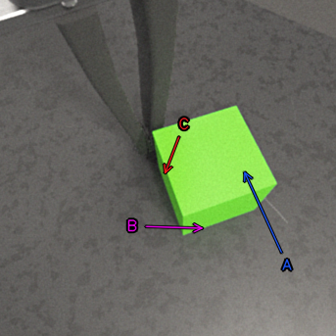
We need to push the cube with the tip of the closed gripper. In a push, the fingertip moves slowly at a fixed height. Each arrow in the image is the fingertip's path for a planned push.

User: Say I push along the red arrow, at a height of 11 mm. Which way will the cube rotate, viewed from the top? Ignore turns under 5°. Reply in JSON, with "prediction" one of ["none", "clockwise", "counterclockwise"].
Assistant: {"prediction": "counterclockwise"}
